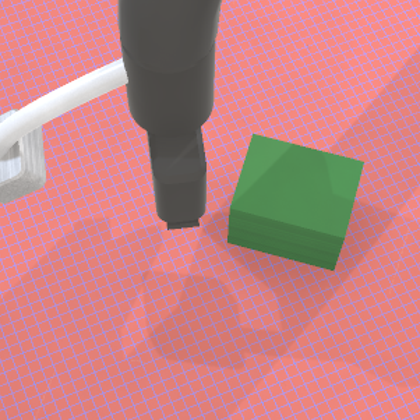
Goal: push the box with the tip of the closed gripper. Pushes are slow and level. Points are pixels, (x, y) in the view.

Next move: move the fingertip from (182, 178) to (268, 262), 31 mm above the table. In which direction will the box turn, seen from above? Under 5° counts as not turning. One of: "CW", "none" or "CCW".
CCW
